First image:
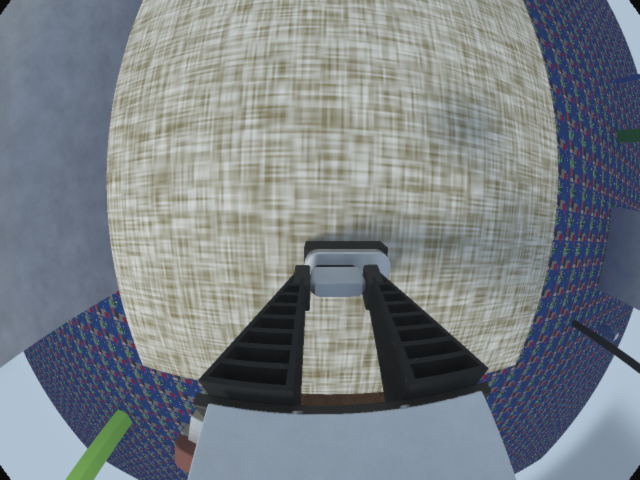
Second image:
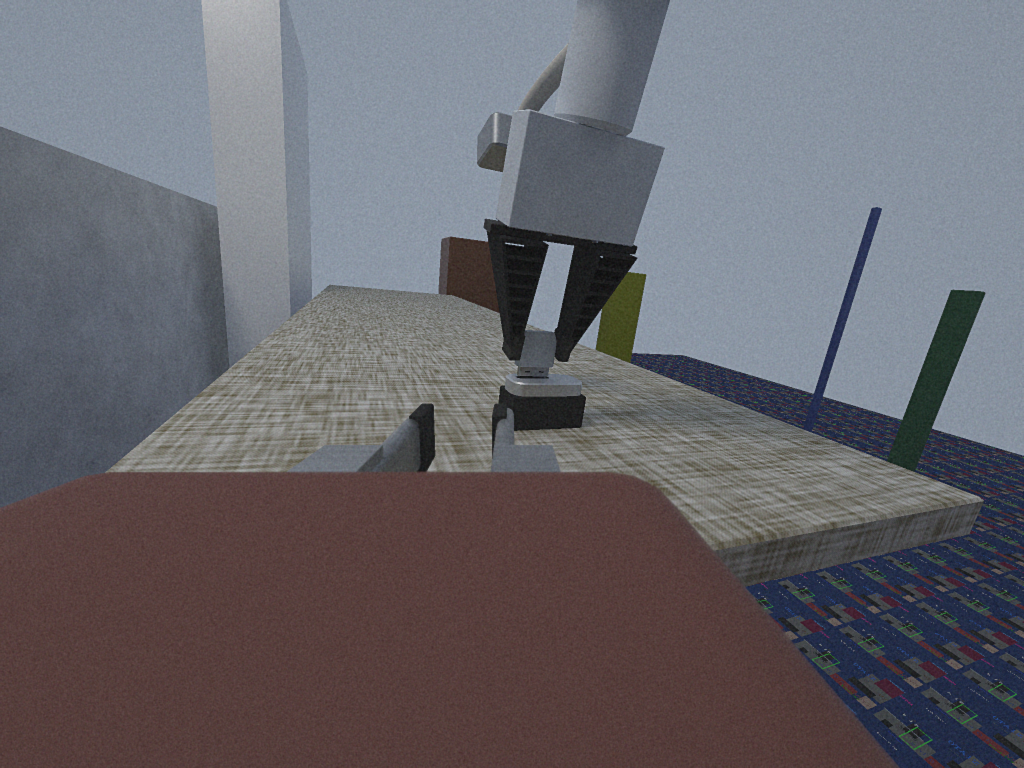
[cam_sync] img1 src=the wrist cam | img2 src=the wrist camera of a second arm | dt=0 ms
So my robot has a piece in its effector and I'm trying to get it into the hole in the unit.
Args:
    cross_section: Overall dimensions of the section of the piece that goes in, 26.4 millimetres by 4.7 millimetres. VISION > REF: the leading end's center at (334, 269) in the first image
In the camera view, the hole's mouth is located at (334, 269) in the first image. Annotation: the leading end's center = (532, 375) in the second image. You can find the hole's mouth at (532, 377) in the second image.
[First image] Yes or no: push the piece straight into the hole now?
Yes. It's lined up and straight, so slide it straight in.
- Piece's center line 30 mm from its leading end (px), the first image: (338, 286)
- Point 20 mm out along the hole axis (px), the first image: (336, 279)
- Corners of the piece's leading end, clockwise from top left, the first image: (315, 266), (353, 266), (353, 272), (315, 273)
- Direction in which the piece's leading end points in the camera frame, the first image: [-0.01, -0.20, 0.98]
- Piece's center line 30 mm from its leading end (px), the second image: (537, 337)
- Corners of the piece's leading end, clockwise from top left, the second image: (516, 374), (546, 375), (548, 376), (518, 376)
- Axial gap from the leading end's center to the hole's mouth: 1.2 mm
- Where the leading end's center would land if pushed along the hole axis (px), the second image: (532, 377)
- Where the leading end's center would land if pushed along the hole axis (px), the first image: (334, 269)
